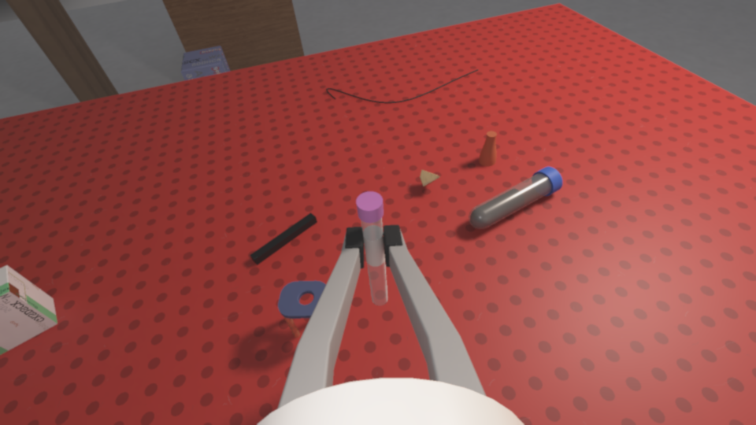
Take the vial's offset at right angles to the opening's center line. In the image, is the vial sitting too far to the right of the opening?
Yes
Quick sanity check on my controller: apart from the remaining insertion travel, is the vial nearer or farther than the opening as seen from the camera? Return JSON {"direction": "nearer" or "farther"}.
{"direction": "nearer"}
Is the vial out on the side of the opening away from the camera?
No
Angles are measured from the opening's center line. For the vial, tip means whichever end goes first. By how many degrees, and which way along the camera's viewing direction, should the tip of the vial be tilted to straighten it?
1.7° toward the camera
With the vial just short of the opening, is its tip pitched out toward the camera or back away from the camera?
Back away from the camera
